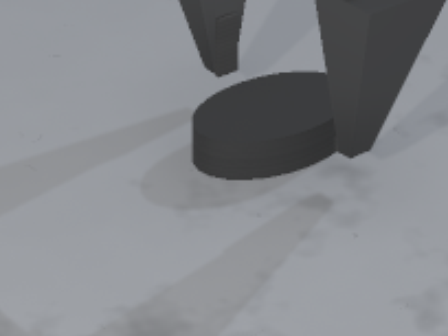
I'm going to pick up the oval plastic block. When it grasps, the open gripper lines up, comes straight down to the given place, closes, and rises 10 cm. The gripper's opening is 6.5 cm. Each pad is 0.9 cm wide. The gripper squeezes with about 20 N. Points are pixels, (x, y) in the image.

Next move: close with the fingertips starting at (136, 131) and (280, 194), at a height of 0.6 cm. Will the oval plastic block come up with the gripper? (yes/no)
no
